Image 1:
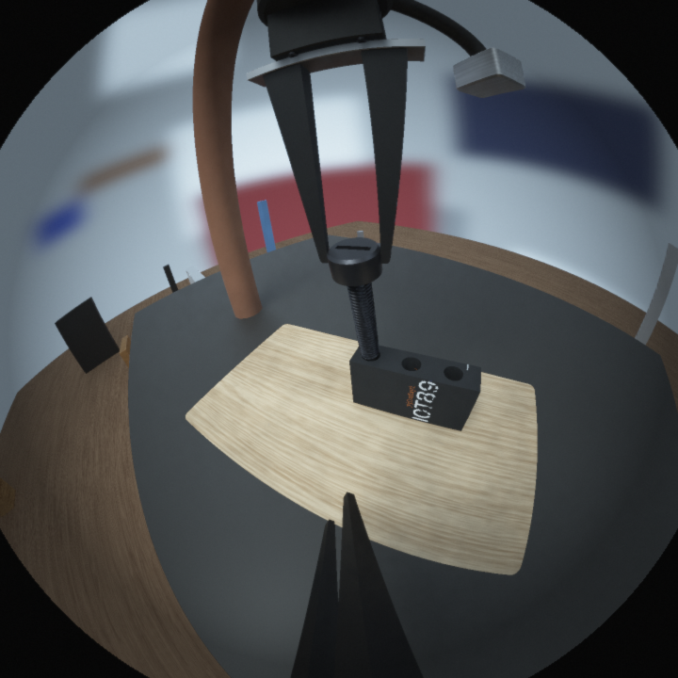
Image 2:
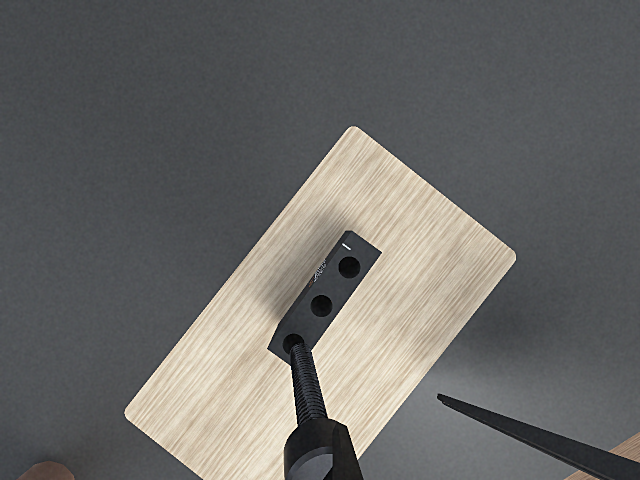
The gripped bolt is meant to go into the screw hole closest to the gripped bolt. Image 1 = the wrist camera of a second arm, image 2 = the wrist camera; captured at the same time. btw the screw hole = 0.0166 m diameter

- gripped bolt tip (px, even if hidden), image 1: (369, 352)
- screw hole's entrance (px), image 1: (370, 354)
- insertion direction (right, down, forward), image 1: [0.10, 0.80, 0.60]
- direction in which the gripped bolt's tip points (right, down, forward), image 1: [0.19, 0.66, 0.73]
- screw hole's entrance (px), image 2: (293, 344)
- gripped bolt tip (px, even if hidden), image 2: (300, 352)
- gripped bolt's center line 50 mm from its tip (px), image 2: (309, 403)
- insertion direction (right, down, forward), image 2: [0.00, 0.00, 1.00]
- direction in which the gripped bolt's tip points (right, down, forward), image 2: [-0.17, -0.12, 0.98]
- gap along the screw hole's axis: 8.0 mm
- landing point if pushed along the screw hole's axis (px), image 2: (301, 347)
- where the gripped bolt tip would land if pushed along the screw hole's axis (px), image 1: (369, 359)
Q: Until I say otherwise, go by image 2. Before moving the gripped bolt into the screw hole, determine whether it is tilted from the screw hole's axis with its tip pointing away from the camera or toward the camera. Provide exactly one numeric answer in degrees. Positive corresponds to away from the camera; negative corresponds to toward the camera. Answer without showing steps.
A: -4.8
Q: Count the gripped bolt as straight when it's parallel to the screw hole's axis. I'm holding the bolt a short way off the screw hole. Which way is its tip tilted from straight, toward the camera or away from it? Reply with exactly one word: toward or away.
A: toward
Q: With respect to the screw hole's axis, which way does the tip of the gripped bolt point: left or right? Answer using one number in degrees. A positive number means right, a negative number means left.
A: -11.3
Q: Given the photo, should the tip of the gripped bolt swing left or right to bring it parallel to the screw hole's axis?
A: right
